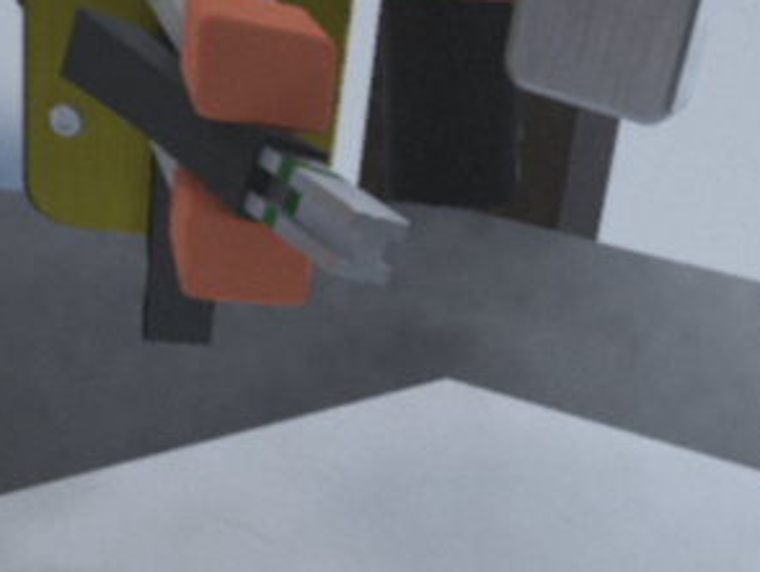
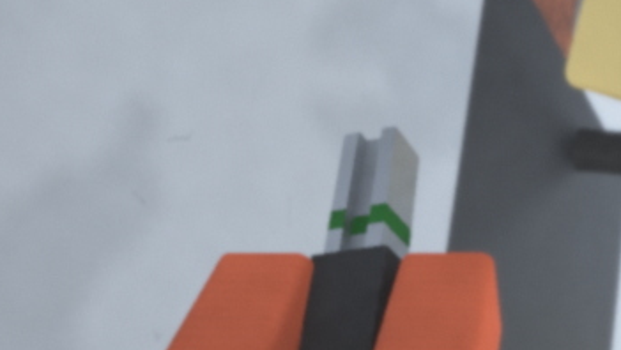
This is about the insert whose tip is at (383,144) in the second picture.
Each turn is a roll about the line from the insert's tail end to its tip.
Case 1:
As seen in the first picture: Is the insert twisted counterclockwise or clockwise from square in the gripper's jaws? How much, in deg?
Clockwise, 13°
